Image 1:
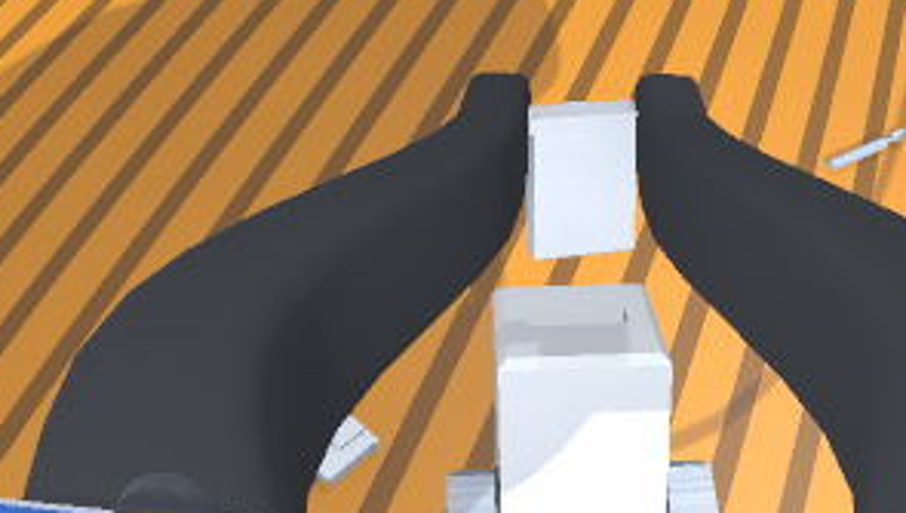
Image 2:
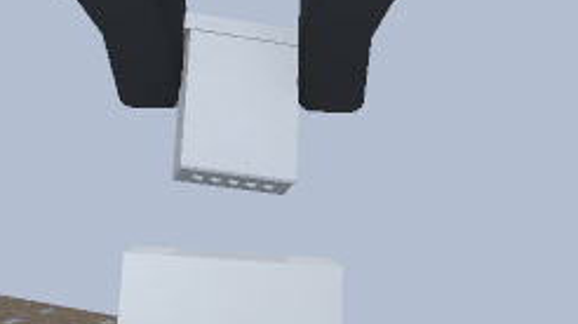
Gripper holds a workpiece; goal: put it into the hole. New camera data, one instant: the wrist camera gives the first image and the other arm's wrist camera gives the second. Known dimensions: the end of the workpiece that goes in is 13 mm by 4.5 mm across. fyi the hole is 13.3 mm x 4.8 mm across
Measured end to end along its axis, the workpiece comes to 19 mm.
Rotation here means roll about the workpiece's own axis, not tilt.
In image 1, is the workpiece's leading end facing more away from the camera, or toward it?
away

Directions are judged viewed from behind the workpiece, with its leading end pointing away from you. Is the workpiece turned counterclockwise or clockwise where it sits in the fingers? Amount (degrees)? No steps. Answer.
counterclockwise, 16.4 degrees

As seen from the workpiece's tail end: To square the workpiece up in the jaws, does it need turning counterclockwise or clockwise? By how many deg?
clockwise, 16.4 degrees

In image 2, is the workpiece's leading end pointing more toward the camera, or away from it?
toward
